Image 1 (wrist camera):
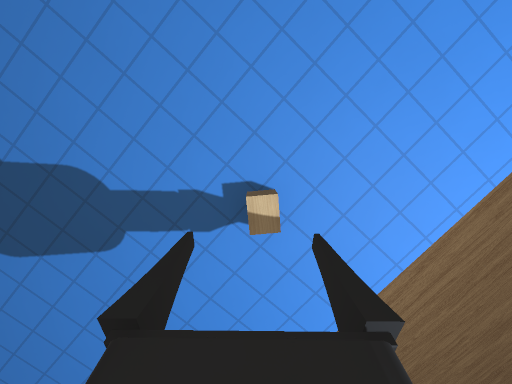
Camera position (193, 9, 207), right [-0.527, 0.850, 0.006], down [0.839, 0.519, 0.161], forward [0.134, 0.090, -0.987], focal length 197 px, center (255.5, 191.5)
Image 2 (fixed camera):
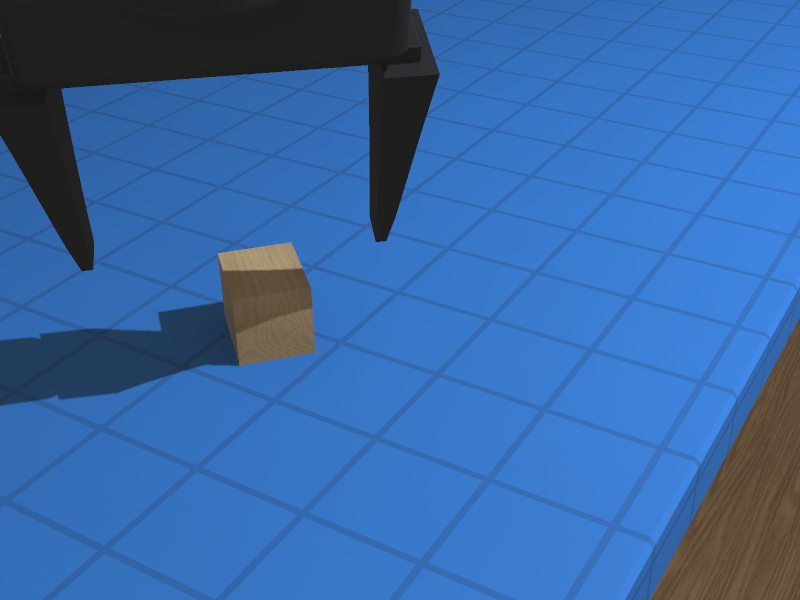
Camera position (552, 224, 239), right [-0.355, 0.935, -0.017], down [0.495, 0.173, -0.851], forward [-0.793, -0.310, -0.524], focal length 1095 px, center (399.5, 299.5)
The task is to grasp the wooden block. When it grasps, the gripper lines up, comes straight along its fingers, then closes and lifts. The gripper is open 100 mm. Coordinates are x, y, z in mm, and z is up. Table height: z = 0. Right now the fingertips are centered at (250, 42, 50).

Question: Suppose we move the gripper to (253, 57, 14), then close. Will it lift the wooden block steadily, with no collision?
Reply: No

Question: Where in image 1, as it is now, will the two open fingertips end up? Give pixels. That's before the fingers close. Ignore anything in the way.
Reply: (215, 233) and (312, 235)

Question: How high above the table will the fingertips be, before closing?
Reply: 14 mm

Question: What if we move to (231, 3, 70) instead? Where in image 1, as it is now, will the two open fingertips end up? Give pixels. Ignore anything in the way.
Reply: (150, 200) and (290, 202)

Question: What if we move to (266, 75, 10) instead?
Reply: (225, 250) and (318, 252)

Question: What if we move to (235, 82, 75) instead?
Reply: (241, 262) and (378, 264)

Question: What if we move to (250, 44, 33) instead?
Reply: (200, 231) and (308, 233)

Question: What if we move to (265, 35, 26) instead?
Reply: (187, 237) and (290, 239)

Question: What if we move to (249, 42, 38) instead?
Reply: (198, 232) and (309, 234)
